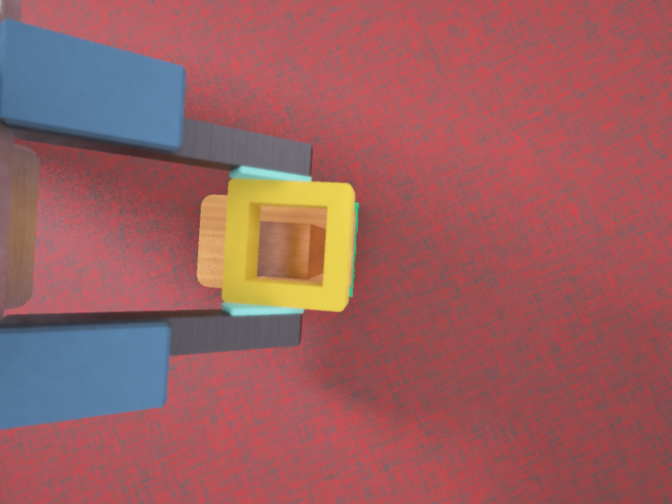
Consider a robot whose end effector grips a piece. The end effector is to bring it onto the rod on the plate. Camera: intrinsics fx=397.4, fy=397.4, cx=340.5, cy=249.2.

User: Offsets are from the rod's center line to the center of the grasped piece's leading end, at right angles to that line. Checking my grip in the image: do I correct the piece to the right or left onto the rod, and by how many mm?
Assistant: Left, 14.2 mm
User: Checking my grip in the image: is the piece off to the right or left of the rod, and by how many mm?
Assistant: Right, 14.2 mm
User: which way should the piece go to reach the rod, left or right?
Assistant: left
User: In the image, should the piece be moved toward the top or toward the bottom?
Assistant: Bottom
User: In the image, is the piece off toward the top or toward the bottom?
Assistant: Top
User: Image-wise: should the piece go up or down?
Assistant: Down
